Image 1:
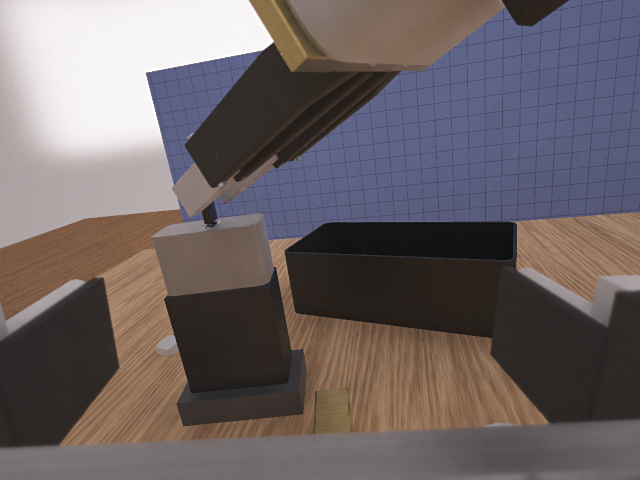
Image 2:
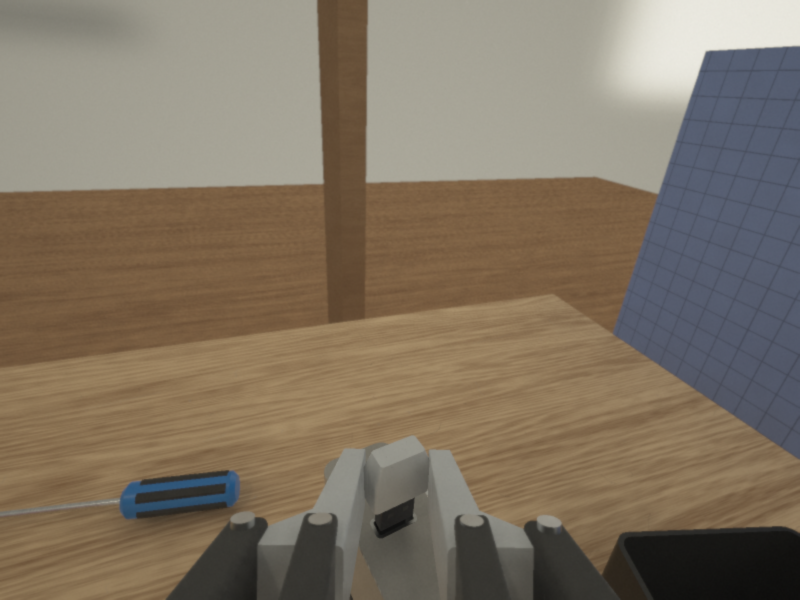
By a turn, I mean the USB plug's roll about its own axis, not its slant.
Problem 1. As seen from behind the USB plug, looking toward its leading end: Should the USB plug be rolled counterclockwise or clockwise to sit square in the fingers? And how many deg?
Clockwise, 30°

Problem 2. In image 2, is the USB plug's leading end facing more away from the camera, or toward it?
Away
